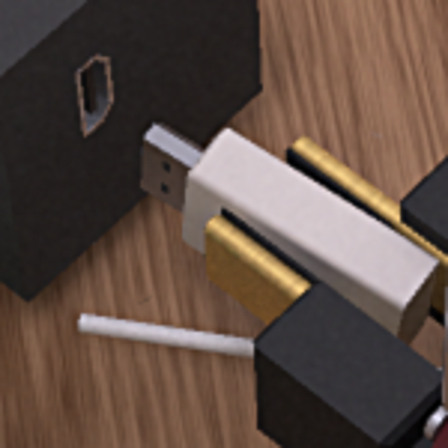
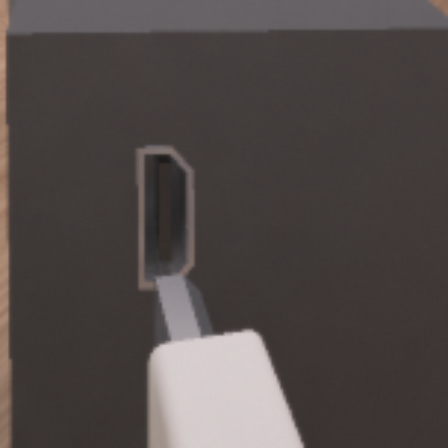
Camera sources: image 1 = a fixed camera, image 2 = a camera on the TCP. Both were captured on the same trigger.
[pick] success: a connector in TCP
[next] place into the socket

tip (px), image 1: (149, 150)
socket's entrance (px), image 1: (95, 92)
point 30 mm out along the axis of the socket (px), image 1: (252, 211)
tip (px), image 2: (176, 337)
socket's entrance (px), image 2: (166, 217)
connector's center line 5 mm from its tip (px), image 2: (190, 389)
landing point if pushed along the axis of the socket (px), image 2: (166, 259)
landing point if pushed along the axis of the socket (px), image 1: (97, 111)

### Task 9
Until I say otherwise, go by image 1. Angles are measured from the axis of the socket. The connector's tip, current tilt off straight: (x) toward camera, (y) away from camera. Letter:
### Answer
x

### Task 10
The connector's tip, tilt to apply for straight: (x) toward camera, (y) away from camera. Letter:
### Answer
y

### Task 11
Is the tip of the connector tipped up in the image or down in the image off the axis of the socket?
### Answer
down

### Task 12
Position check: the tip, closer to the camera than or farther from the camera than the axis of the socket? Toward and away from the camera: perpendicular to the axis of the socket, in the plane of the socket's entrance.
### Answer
farther

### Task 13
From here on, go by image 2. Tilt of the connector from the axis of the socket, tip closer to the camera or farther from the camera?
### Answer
closer
